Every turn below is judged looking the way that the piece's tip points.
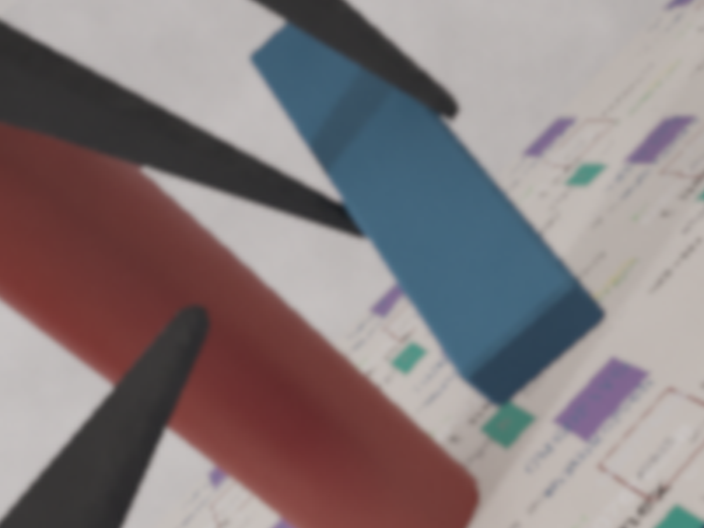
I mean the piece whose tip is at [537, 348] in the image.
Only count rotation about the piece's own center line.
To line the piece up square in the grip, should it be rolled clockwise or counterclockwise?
clockwise
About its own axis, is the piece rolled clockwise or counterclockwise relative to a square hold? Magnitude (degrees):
20 degrees counterclockwise
